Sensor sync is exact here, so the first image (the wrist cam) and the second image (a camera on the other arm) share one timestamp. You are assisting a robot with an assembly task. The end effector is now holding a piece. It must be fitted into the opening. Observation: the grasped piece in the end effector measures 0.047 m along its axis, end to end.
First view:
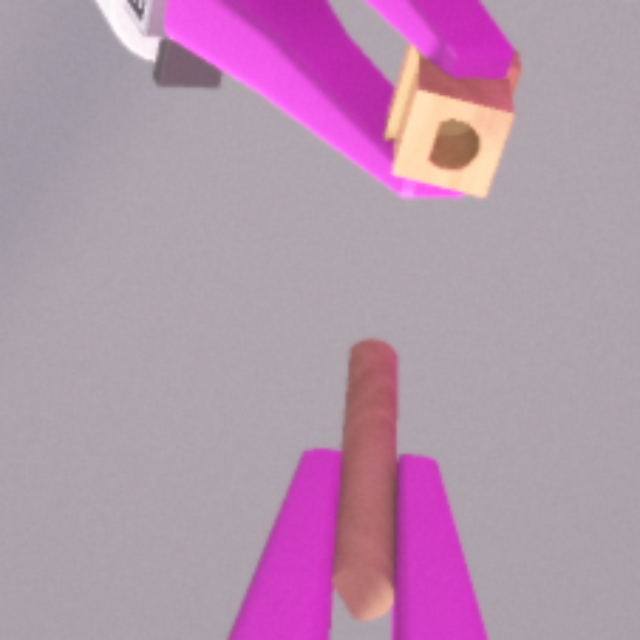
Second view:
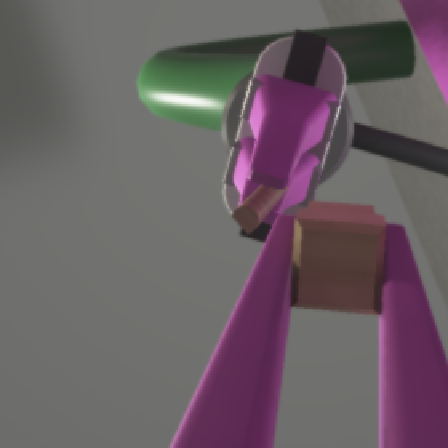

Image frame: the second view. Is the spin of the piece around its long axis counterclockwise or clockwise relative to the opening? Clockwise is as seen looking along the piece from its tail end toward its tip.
Counterclockwise

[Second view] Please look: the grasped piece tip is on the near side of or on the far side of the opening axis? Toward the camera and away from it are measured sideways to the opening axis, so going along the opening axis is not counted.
Far side

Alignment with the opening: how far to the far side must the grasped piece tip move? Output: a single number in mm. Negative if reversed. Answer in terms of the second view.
-11

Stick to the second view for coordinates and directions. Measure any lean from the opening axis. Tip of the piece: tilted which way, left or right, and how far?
4° to the left

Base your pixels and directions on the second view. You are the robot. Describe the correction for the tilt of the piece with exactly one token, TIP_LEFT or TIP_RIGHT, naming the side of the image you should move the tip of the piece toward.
TIP_RIGHT
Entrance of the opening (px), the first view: (452,144)
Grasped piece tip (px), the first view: (372,361)
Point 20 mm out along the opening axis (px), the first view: (453,209)
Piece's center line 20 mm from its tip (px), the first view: (367,444)
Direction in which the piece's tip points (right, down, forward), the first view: [0.09, -0.39, 0.91]
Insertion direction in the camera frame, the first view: [0.11, -0.46, 0.88]
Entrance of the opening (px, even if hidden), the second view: (339,234)
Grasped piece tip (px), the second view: (244,219)
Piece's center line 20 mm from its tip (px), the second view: (260,202)
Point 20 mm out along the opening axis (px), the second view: (340,213)
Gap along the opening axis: 24 mm
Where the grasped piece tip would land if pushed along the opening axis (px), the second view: (229,245)
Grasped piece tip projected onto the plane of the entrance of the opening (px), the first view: (379,273)

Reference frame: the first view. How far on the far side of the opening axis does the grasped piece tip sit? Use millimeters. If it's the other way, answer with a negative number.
23
